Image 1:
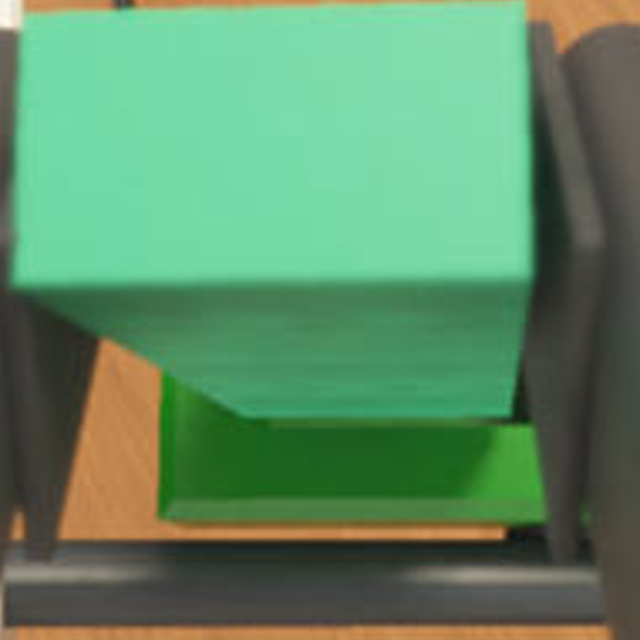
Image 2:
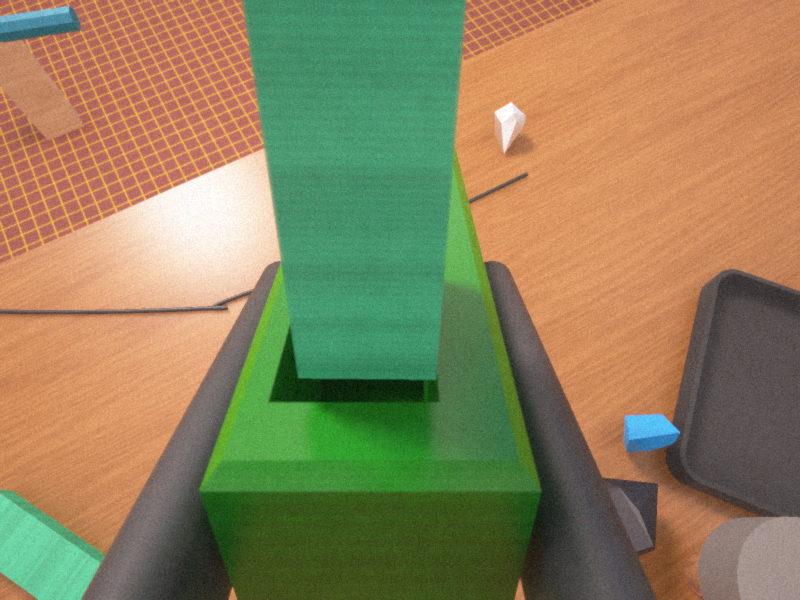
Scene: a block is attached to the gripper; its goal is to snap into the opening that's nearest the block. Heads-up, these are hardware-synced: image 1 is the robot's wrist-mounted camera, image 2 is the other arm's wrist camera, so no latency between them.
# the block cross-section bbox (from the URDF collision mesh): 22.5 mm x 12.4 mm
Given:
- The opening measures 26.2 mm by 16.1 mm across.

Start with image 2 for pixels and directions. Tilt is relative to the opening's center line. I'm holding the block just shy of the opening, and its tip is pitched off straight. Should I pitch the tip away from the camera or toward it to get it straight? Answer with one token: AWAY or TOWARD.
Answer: TOWARD
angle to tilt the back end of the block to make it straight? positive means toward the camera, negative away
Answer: -3.3°
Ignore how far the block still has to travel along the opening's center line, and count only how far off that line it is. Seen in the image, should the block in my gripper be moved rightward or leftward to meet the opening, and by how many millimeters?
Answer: Leftward, 1.2 mm
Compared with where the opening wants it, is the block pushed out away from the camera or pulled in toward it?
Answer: Pulled in
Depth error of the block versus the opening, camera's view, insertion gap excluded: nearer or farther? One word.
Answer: nearer
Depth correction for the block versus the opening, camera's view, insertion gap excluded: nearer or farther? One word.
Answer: farther
